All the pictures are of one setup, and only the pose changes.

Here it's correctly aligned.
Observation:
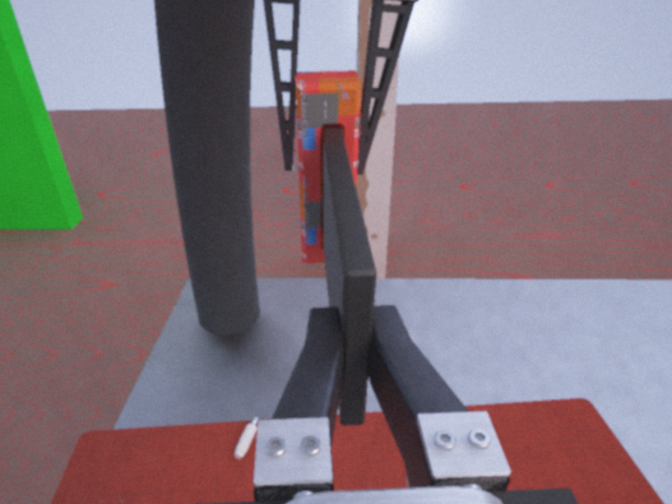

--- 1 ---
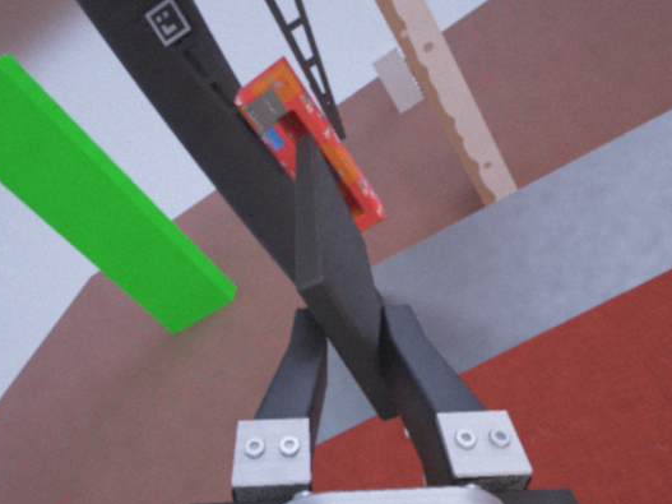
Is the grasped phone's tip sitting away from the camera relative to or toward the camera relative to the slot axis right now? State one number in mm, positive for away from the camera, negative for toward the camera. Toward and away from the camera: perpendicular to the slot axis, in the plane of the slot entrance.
8.0
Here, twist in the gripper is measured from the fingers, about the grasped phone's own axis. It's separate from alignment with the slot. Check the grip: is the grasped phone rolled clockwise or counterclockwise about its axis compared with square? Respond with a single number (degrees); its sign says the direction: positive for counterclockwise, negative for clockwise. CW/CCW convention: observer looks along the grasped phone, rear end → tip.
25
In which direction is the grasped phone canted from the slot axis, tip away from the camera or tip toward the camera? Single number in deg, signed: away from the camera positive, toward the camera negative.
0
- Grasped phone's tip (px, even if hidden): (332, 193)
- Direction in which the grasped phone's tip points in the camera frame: [-0.04, -0.60, 0.80]
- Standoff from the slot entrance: 12.5 mm

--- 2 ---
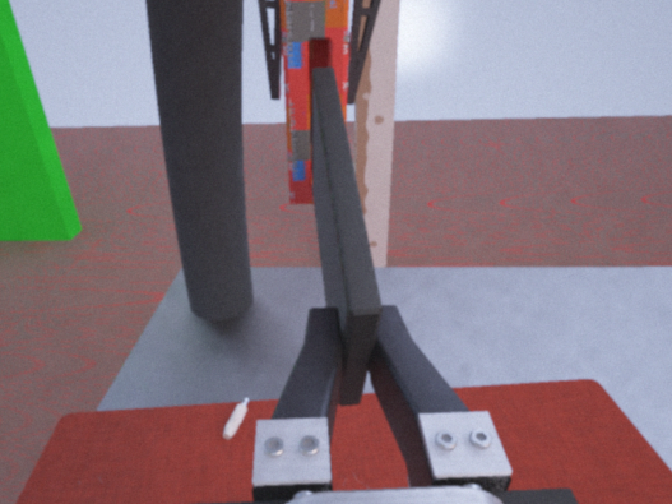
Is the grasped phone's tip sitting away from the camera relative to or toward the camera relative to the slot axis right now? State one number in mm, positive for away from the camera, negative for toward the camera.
3.7
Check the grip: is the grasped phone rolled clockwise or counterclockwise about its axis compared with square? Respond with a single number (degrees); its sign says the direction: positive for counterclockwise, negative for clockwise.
-1
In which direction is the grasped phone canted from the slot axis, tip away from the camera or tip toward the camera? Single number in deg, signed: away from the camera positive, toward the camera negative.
-20
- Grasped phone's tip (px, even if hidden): (321, 136)
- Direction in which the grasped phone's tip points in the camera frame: [-0.09, -0.82, 0.57]
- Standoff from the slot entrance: 13.6 mm

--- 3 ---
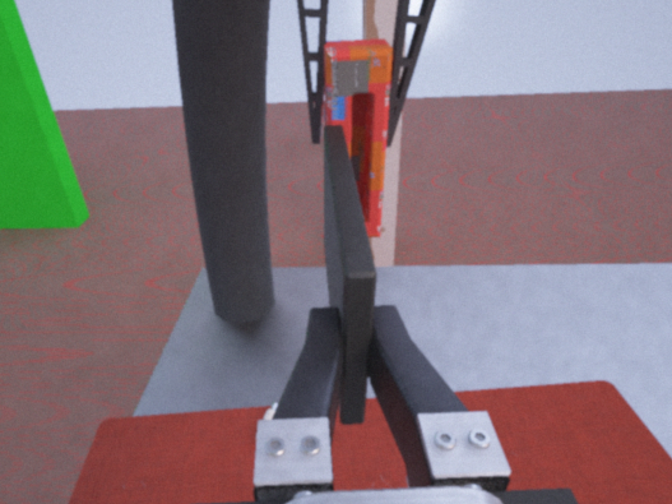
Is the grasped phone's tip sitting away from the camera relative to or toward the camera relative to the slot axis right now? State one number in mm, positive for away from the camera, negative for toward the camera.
7.2
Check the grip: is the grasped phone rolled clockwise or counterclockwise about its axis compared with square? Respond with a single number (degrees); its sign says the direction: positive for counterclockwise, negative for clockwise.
0
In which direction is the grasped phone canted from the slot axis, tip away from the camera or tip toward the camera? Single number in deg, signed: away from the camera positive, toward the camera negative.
-1
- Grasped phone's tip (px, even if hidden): (332, 190)
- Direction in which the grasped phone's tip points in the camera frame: [-0.03, -0.62, 0.79]
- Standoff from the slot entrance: 6.9 mm

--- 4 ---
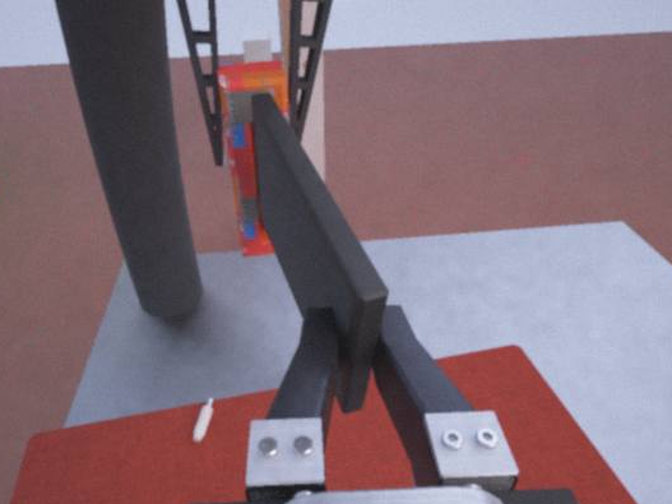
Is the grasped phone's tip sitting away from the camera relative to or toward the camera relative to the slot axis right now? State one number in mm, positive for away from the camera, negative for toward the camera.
-18.1
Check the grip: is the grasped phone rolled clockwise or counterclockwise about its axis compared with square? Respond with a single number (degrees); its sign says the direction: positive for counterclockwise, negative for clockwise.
-2
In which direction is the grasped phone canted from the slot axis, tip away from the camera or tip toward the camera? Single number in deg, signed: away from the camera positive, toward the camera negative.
-7
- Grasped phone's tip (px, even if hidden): (264, 161)
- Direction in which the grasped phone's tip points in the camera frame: [-0.33, -0.71, 0.62]
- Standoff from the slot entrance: 6.8 mm

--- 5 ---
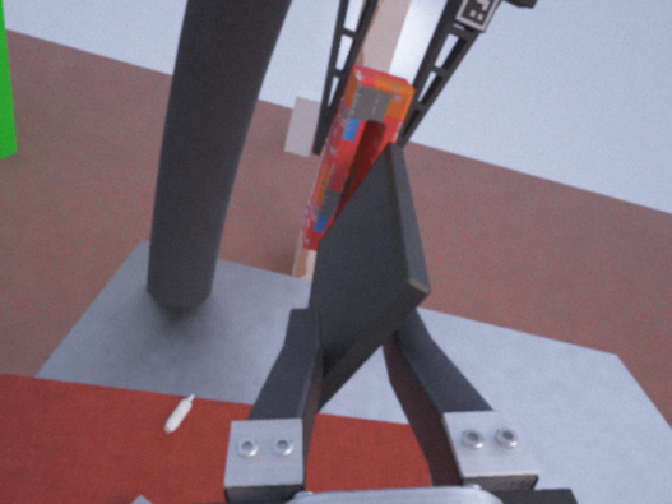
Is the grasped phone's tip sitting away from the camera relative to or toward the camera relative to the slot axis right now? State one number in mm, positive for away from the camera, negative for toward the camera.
3.6
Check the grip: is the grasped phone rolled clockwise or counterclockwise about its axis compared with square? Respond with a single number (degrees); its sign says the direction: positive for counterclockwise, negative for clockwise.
-31
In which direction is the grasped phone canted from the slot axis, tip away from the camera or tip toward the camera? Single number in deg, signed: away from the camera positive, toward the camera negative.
3
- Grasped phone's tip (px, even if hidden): (357, 199)
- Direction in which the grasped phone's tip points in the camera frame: [0.08, -0.58, 0.81]
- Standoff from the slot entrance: 8.0 mm

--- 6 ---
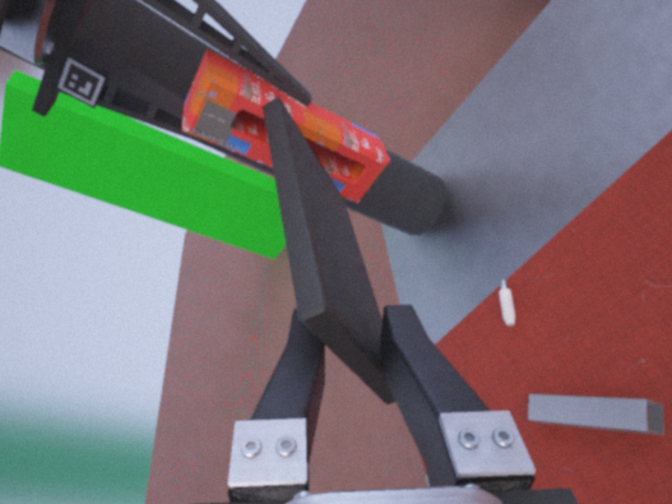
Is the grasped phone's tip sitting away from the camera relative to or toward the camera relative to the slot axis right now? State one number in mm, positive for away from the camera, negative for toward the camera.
3.9
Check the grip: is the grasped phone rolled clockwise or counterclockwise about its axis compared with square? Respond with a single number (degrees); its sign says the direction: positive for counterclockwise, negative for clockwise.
27
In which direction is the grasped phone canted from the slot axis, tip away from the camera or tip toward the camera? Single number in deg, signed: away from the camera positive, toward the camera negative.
-1
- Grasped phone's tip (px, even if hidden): (307, 157)
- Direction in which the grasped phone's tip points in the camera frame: [-0.16, -0.74, 0.65]
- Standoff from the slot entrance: 1.3 mm
